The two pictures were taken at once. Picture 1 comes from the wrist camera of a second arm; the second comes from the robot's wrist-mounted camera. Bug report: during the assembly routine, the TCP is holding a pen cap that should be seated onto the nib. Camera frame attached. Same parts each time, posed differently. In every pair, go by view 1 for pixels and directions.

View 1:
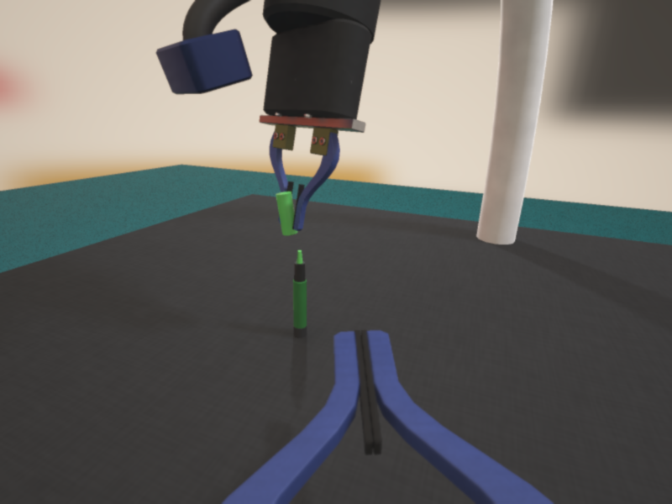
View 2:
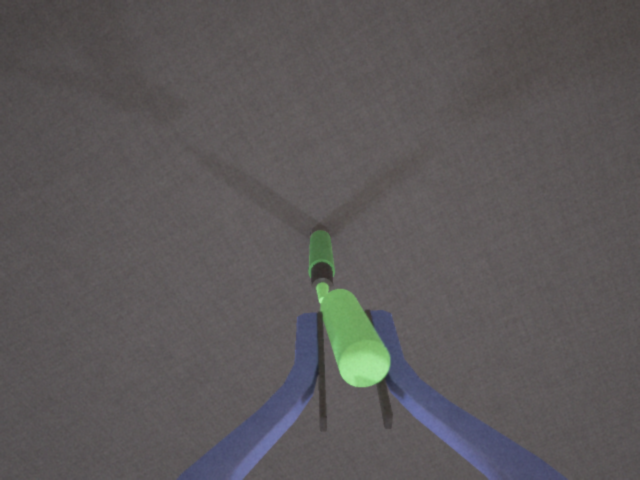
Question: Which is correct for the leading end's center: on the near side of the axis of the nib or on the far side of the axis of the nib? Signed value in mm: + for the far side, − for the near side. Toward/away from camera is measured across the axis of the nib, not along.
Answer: 1
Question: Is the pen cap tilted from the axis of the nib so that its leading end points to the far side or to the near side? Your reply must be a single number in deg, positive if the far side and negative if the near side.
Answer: -3

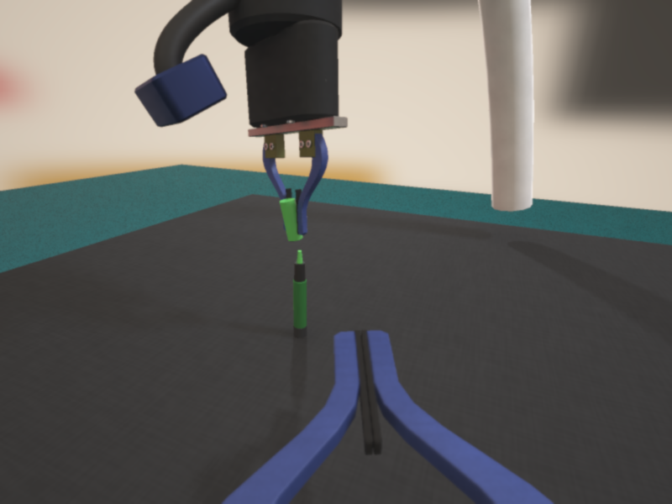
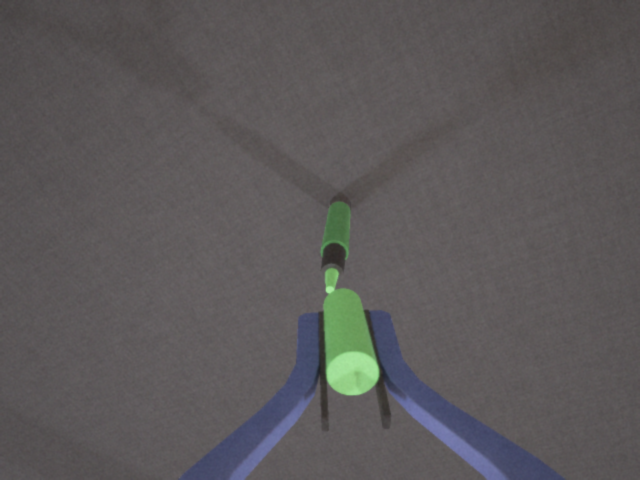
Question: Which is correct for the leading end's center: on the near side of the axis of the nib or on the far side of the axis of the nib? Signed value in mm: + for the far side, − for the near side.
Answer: 3

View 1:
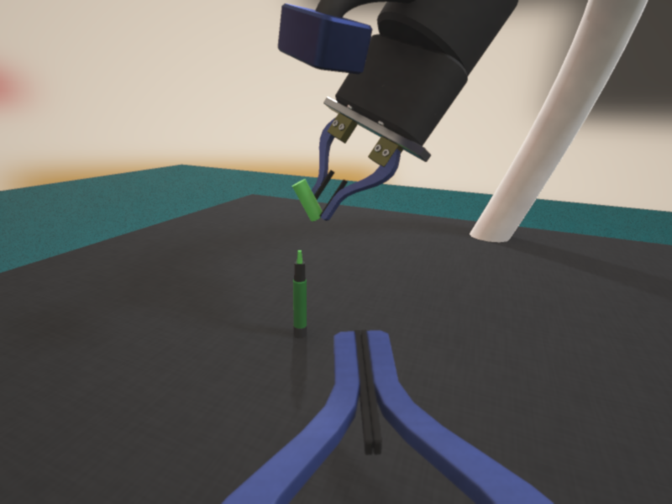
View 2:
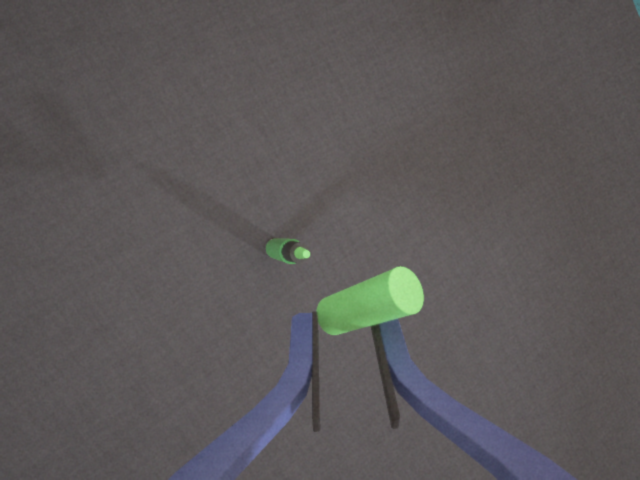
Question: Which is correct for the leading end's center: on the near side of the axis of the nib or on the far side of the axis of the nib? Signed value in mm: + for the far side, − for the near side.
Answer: 11
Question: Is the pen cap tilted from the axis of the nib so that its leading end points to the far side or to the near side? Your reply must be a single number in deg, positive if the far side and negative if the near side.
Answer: -4
